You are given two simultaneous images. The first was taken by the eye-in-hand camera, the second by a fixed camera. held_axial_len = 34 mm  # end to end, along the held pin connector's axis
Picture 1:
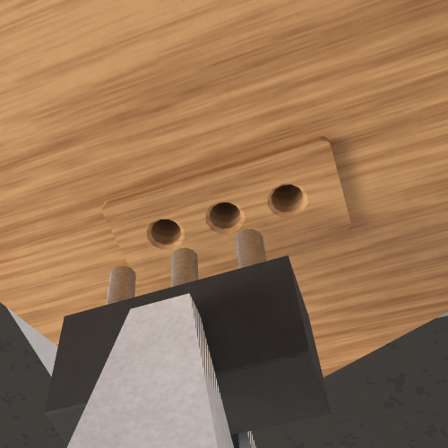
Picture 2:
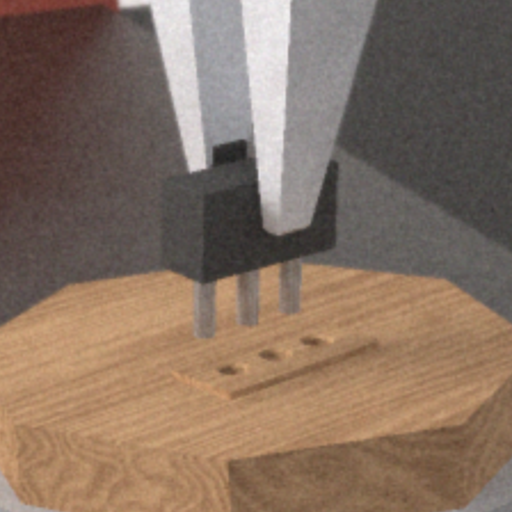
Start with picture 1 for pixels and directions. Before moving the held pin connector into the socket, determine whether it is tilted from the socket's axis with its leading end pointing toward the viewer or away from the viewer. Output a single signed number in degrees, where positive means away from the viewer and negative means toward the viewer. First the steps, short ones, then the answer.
If it were straight, the held pin connector would be seen about 36° from end-on
It's seen about 39° from end-on
Its tail end leans 39 - 36 = 3° away from the viewer, so its leading end points toward the viewer
Answer: -3

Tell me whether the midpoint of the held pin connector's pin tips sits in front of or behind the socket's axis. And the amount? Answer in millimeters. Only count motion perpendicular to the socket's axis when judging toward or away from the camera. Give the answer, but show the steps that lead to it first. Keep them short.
Picture 1: leading end at (184, 258), socket at (224, 217)
Picture 2: leading end at (247, 322), socket at (275, 354)
Let g be the gap along the axis, d the offset away from picture 1's camera, and s the offset to the right in picture 1
s ≈ -7.2 mm
In picture 1 it looks 7.1 mm out along the axis: 0.53 g + 0.85 d + 0.05 s = 7.1
In picture 2 it looks 6.9 mm out along the axis: 0.94 g - 0.33 d + 0.13 s = 6.9
Solving: g = 9.4 mm, d = 2.9 mm
Answer: Behind, 2.9 mm

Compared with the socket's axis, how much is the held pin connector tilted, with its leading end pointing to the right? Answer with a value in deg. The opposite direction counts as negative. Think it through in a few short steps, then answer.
Leading end at (184, 258)
10 mm back along its center line: (185, 295)
If it were straight, that would be at (181, 293)
The difference has a component of 3.2 px to the right
At about 6.01 px/mm, that's 3.2 / 6.01 = 0.5 mm
Its tail end leans asin(0.5 / 10) = 3° that way, so its leading end points to the left
Answer: -3
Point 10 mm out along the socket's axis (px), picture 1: (225, 248)
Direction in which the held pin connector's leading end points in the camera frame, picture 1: [0.03, -0.59, 0.81]
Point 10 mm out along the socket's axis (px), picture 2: (273, 310)
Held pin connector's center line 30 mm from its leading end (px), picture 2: (250, 187)
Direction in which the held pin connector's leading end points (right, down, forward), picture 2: [0.03, 0.96, 0.27]
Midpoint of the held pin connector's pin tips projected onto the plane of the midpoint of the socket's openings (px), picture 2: (249, 363)
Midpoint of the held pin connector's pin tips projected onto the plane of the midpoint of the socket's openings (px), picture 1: (186, 229)

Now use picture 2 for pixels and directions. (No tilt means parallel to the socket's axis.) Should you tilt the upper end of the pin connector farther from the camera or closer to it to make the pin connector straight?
farther

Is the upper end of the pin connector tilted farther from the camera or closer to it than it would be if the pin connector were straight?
closer
